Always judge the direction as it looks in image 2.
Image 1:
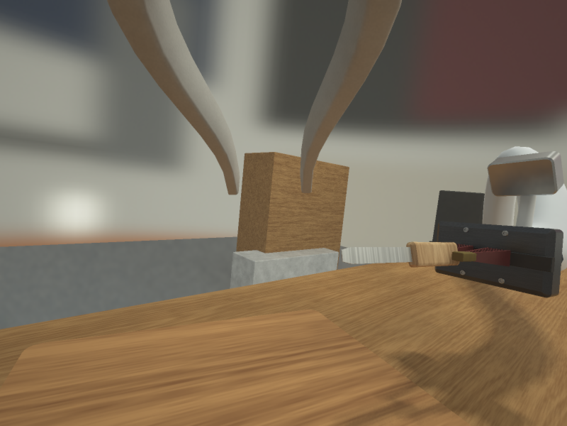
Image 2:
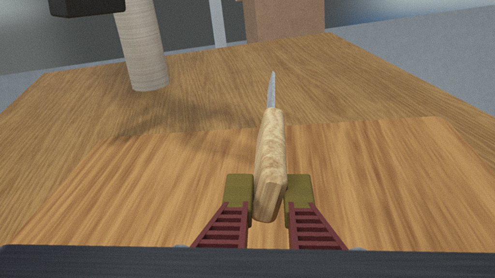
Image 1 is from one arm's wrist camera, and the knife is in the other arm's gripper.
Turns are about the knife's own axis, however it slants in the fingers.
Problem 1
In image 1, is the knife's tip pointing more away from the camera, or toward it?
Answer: toward

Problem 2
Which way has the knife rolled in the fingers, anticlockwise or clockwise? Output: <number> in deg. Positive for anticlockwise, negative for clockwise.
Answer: -14.1
